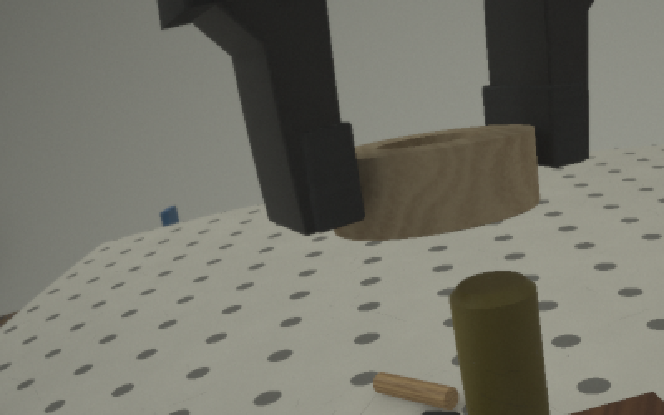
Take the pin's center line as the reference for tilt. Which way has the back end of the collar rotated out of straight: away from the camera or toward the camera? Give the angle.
Away from the camera, 2°

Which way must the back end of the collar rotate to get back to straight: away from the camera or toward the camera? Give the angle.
Toward the camera, 2°

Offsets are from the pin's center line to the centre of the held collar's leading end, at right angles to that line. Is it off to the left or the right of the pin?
left

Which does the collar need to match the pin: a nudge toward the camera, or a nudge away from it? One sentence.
It needs a nudge toward the camera.

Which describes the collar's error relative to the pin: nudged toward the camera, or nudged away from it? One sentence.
It's nudged away from the camera.

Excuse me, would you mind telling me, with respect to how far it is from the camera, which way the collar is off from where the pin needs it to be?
Too far from the camera
